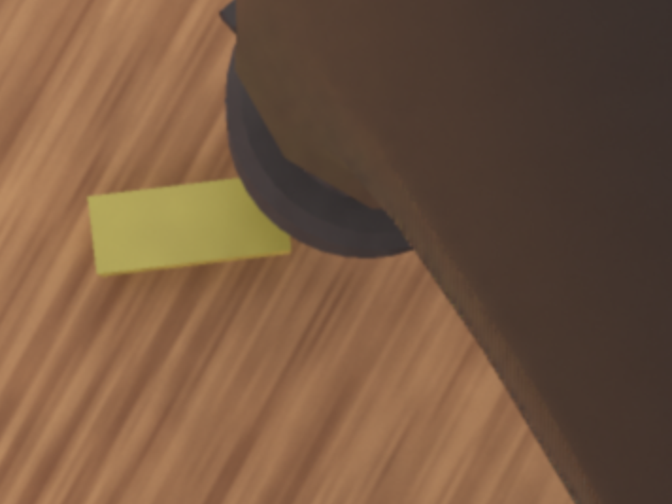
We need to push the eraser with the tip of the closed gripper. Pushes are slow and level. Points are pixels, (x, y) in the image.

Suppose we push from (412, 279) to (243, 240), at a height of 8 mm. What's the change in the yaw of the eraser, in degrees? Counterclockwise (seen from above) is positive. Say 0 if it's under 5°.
0
